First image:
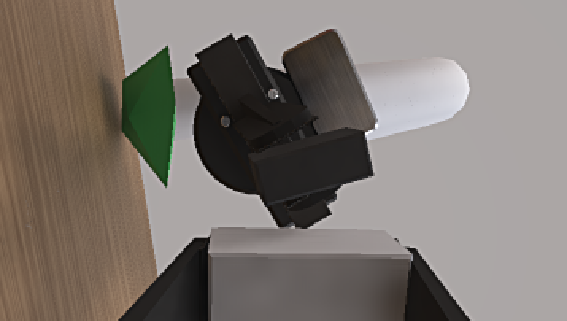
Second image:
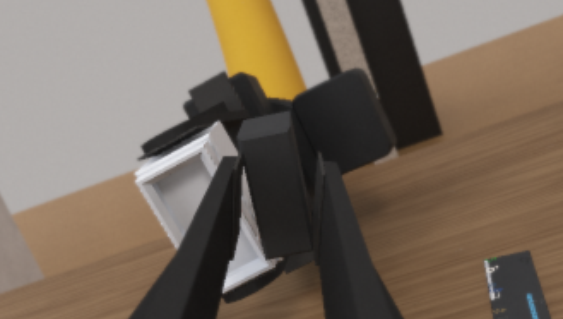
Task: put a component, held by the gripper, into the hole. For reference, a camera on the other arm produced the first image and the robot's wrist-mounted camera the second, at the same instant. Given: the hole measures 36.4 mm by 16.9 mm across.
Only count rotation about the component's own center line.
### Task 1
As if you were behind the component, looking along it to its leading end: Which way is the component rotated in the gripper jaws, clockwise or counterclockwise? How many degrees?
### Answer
counterclockwise, 15.0 degrees
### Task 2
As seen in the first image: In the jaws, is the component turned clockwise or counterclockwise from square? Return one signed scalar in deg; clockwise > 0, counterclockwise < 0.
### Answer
+15.0
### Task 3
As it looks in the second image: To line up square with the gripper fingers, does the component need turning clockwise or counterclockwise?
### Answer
clockwise
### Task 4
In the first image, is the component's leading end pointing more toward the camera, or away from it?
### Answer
toward
